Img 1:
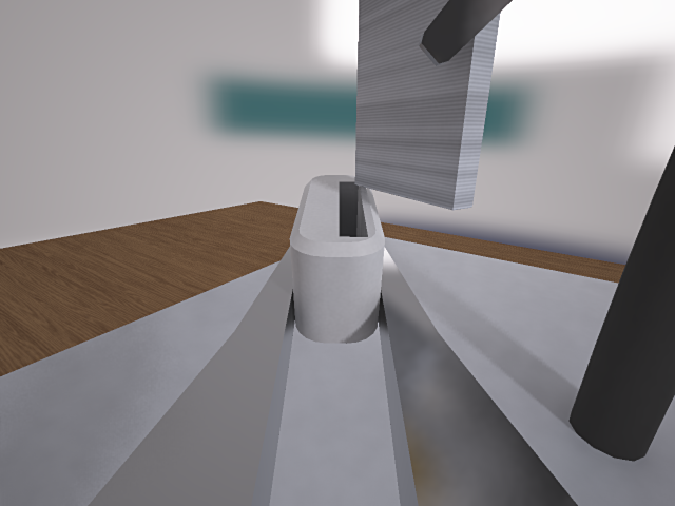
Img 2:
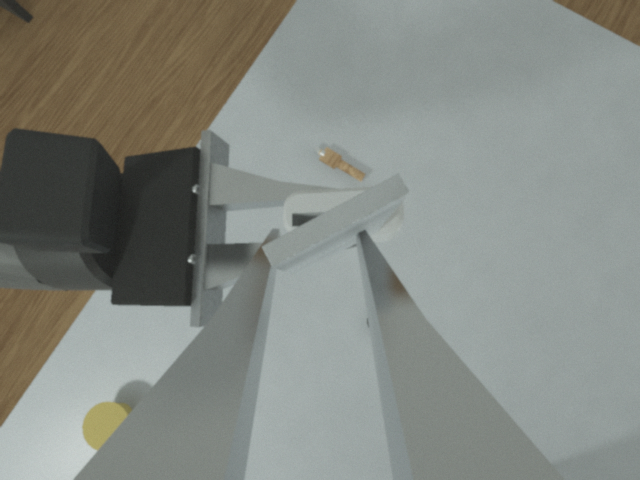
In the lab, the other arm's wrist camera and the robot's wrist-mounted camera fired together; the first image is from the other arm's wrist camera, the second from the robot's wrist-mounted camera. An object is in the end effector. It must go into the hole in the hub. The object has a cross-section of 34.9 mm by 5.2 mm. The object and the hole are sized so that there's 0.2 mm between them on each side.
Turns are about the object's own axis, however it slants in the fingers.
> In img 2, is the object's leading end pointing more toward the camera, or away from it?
away
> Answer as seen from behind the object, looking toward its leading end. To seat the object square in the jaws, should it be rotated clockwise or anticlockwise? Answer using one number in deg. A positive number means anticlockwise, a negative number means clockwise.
-28
